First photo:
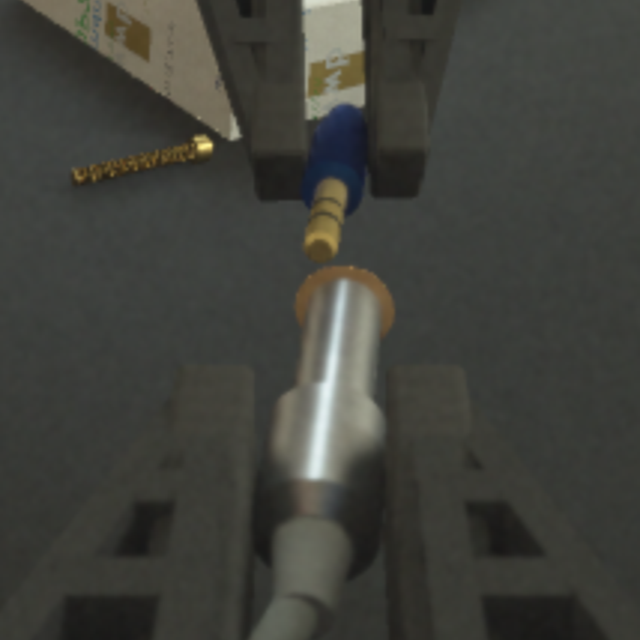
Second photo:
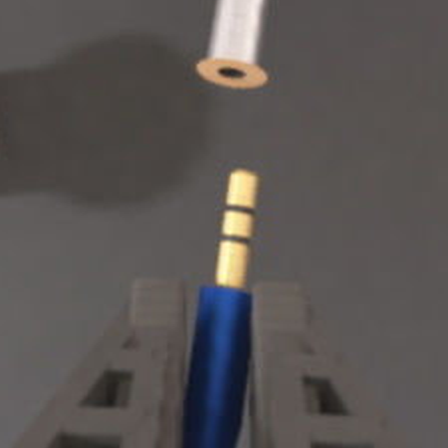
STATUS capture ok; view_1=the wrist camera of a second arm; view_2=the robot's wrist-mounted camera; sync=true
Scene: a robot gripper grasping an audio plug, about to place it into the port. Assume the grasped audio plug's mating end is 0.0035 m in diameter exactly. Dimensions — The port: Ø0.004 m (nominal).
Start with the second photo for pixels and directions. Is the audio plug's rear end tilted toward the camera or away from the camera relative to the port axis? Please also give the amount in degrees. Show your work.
If it were straight, the audio plug would be seen about 73° from end-on
It's seen about 80° from end-on
Its rear end leans 80 - 73 = 7° away from the camera, so its leading end points toward the camera
Final answer: Away, 7°

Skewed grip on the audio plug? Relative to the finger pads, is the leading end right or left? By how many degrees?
Right, 7°

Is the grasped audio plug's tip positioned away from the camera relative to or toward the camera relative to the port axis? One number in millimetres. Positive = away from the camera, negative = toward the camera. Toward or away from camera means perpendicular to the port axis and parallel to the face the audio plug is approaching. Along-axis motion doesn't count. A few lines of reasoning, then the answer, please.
The second photo: leading end at (245, 172), port at (231, 72)
The first photo: leading end at (319, 249), port at (344, 309)
Let g be the gap along the axis, d the offset away from the second photo's camera, and s the offset to the right in the second photo
s ≈ 3.6 mm
In the second photo it looks 11.9 mm out along the axis: 0.93 g + 0.38 d - 0.01 s = 11.9
In the first photo it looks 5.3 mm out along the axis: 0.59 g - 0.8 d - 0.12 s = 5.3
Solving: g = 12.1 mm, d = 1.8 mm
Final answer: +1.8

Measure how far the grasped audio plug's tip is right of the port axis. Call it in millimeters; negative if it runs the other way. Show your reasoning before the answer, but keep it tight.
Leading end at (245, 172), port at (231, 72)
Gap along the axis ≈ 12.2 mm
Pushed straight in, it lands at (258, 82)
Its miss has a component of 27.2 px right
Scale that way ≈ 7.56 px/mm
Offset = 27.2 / 7.56 = 3.6 mm
Final answer: +3.6

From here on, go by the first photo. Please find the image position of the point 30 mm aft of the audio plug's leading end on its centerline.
(342, 134)

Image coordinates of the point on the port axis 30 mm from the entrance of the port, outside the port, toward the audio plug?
(366, 147)

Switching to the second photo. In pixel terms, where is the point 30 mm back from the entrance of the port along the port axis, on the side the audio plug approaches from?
(193, 316)

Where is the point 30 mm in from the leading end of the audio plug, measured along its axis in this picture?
(208, 443)

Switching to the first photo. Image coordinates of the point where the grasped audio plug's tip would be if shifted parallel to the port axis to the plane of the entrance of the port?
(307, 323)

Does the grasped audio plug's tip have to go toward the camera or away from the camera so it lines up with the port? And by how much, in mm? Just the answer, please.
Toward, 2.3 mm

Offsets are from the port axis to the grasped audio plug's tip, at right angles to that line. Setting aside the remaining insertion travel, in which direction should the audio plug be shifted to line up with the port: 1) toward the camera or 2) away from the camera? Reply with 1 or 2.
1

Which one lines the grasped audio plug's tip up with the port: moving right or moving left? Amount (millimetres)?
Right, 3.3 mm
